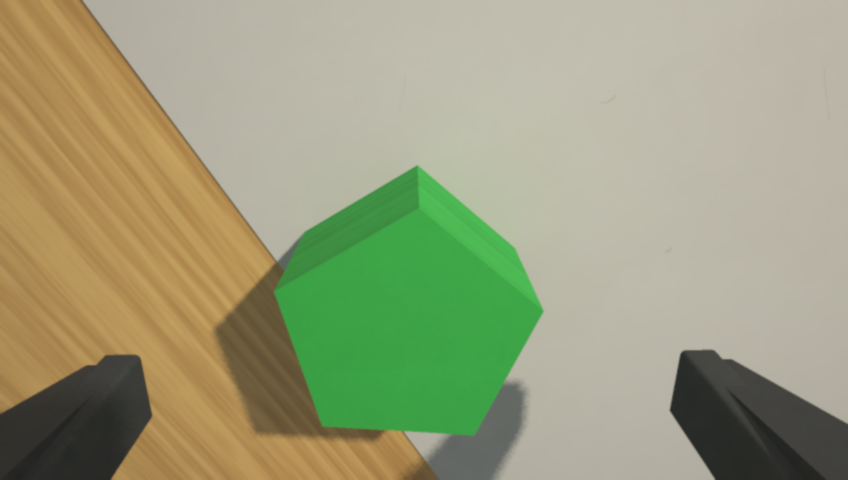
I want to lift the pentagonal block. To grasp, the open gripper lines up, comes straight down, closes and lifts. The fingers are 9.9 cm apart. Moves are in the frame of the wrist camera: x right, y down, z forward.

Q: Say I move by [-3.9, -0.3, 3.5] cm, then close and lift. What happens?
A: A finger hits the pentagonal block on the way in.

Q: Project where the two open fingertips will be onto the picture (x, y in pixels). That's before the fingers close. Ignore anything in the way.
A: [59, 339] and [456, 335]
